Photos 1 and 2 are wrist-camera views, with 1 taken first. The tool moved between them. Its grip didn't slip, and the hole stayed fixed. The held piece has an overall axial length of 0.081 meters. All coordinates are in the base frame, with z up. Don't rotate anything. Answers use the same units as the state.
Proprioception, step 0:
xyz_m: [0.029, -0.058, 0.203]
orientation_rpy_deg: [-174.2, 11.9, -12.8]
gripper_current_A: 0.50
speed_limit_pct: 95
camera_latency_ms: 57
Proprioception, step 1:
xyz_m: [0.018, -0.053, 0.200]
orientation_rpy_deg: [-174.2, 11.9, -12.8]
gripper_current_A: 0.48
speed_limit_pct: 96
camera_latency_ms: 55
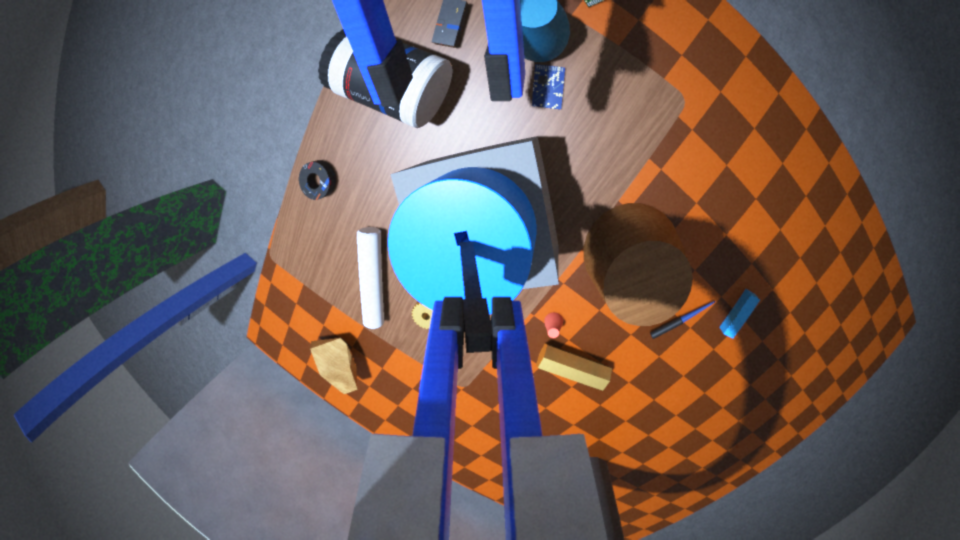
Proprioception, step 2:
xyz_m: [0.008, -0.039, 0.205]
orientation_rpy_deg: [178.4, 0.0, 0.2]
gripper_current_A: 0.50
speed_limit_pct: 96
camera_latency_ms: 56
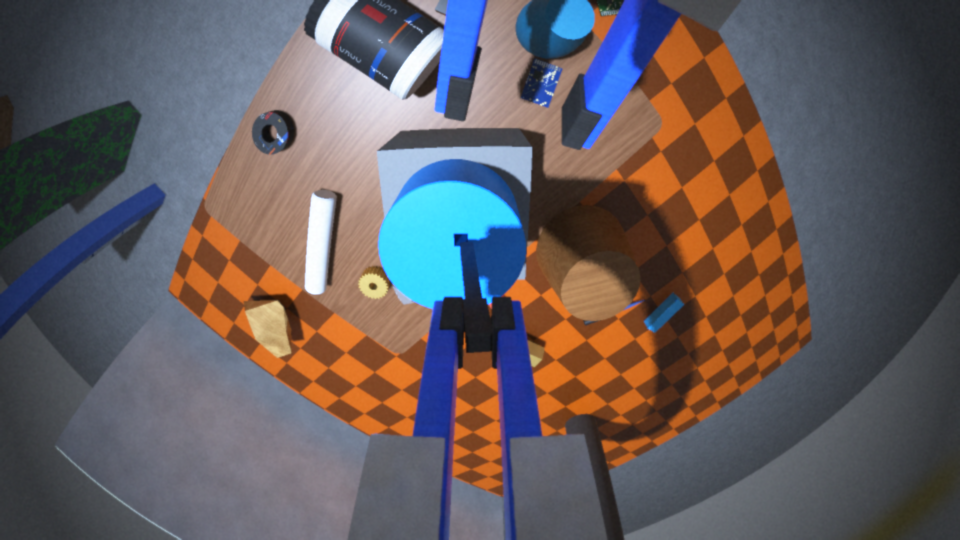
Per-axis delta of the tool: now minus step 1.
[-0.010, 0.014, 0.005]
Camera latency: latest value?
56 ms
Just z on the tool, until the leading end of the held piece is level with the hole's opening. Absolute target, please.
[0.008, -0.039, 0.200]
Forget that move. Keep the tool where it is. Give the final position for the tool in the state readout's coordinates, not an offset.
[0.008, -0.039, 0.205]
